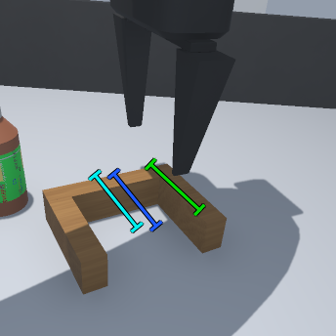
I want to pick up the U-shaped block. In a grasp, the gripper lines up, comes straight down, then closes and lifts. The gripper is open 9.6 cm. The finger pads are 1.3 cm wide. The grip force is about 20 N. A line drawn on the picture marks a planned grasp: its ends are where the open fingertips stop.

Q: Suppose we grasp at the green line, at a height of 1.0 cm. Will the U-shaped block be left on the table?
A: Yes
